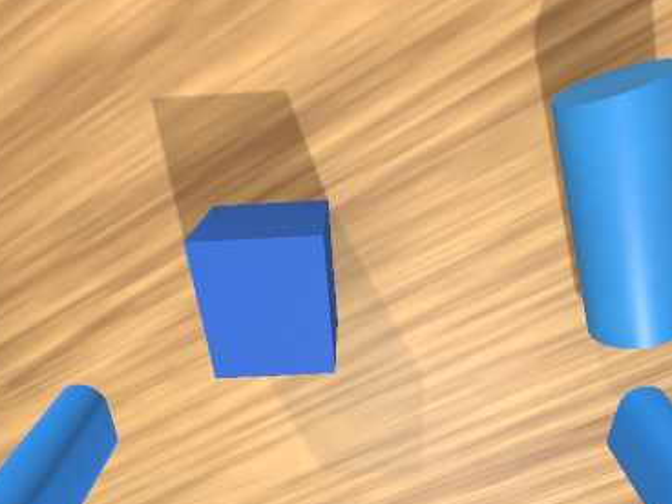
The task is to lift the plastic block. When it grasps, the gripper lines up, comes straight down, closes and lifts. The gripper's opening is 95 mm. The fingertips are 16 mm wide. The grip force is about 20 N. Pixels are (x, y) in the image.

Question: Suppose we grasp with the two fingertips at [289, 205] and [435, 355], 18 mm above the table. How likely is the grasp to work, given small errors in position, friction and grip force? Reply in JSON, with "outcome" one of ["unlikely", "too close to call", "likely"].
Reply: {"outcome": "unlikely"}
